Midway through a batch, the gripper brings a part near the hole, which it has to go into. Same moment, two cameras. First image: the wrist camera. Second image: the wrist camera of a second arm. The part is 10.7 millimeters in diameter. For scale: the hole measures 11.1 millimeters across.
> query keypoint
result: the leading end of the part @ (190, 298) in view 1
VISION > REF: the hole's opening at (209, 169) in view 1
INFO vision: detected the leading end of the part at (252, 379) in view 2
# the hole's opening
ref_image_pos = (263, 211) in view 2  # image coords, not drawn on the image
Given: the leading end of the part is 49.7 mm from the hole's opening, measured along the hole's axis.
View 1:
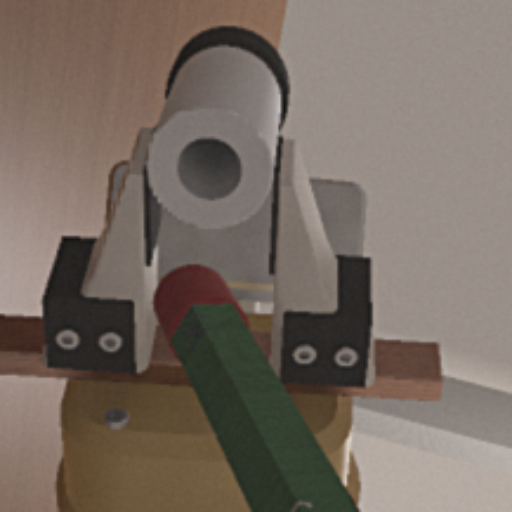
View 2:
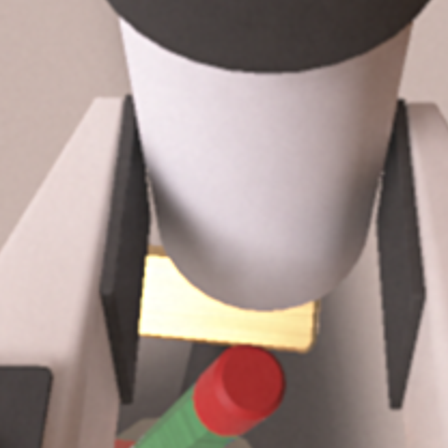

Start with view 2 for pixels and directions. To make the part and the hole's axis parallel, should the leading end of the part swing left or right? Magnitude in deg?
16° left
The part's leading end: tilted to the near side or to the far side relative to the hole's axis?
near side
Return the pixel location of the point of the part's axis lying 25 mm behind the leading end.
(208, 416)
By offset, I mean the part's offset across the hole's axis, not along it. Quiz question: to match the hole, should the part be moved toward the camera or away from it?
Away from it
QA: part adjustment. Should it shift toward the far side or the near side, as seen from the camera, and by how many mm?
Far side, 2.2 mm
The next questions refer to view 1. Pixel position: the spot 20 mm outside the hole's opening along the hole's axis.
(199, 209)
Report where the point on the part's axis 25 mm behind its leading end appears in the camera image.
(230, 372)
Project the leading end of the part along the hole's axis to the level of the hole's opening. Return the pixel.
(216, 182)
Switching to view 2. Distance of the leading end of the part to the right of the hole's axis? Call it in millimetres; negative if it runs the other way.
-1.3
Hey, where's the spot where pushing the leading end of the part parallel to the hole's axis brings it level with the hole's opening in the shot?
(250, 230)
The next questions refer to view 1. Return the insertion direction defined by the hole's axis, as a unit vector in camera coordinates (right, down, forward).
[-0.04, -0.49, 0.87]
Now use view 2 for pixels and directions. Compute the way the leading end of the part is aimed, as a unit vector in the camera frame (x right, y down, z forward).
[0.27, -0.48, -0.84]
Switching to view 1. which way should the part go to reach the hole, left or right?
left
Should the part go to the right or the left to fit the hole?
It should go to the left.
